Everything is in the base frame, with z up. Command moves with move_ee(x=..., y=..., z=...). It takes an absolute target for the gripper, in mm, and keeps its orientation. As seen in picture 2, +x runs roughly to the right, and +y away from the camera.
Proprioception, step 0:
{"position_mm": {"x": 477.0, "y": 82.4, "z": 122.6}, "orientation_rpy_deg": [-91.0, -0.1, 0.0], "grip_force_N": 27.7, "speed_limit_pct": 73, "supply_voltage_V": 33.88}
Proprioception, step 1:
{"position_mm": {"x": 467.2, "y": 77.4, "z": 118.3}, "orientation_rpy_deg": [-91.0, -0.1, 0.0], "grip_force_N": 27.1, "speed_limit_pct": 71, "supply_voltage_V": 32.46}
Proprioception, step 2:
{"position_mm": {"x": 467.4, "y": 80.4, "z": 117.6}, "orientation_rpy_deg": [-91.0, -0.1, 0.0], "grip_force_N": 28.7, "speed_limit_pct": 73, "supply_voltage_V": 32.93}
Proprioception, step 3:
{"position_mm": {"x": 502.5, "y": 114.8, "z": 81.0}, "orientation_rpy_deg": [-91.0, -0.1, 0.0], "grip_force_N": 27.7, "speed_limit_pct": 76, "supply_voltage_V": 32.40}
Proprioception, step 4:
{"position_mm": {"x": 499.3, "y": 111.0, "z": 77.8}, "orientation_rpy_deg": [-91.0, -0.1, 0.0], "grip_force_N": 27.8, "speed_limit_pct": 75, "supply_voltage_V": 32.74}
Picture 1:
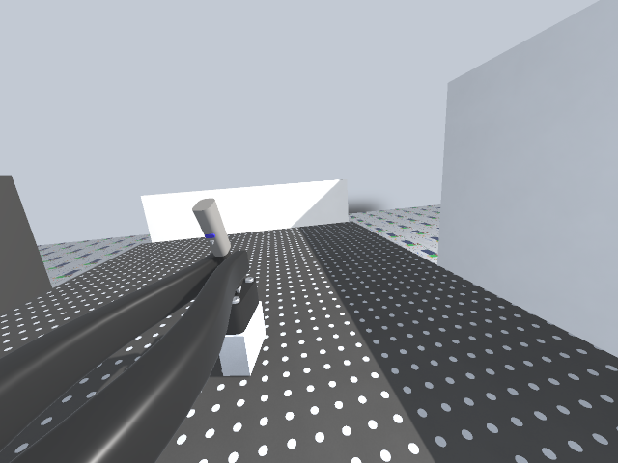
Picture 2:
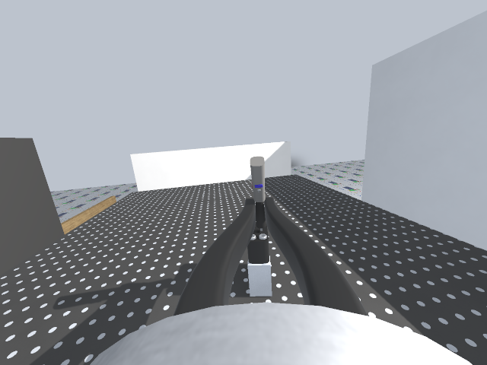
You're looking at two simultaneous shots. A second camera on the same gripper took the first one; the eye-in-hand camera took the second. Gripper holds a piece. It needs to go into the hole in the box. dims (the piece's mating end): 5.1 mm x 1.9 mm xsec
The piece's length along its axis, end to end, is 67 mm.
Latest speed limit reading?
75%
